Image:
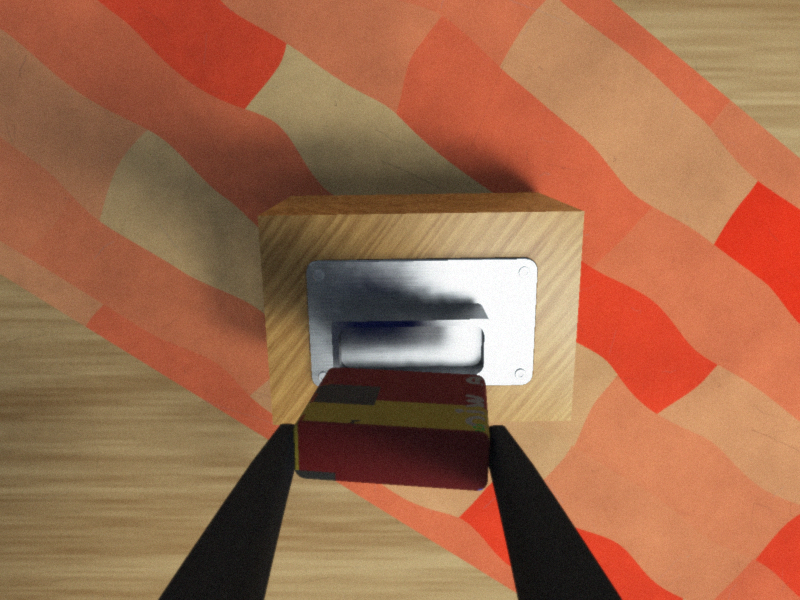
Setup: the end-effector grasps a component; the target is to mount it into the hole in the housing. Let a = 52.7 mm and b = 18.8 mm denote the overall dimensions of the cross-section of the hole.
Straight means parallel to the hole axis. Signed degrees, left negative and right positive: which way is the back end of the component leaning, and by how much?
-7°

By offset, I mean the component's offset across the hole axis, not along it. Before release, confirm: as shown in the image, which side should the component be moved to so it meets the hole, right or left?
Right

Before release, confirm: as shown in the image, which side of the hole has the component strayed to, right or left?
Left

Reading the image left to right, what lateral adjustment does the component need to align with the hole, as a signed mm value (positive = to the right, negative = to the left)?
+3.1 mm

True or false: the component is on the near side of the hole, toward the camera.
False

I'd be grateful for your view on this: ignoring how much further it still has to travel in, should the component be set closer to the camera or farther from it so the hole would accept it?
closer

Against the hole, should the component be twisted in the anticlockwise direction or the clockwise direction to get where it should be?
anticlockwise

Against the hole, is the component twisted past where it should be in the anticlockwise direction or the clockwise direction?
clockwise
